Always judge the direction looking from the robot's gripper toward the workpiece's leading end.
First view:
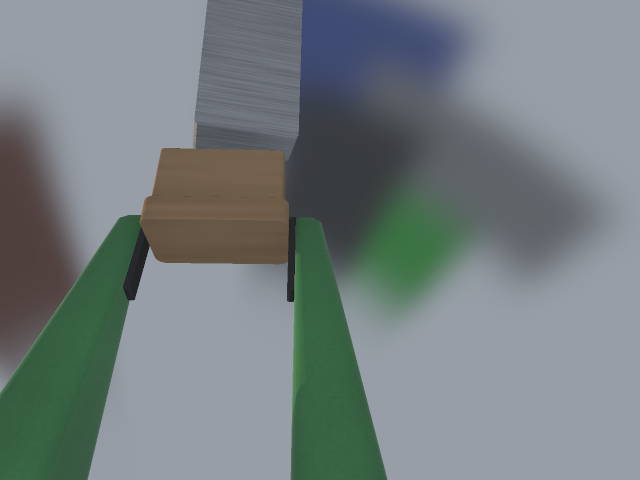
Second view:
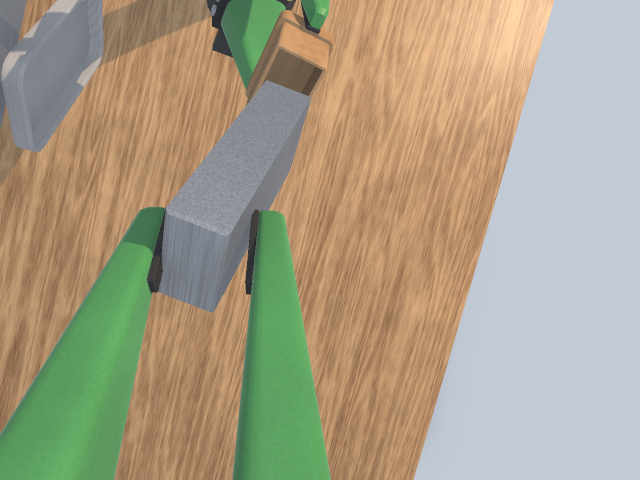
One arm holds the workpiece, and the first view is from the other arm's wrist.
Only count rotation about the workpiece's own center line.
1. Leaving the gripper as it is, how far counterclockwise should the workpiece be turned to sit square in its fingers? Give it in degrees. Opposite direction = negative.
12.5
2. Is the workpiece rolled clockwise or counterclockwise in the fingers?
Clockwise
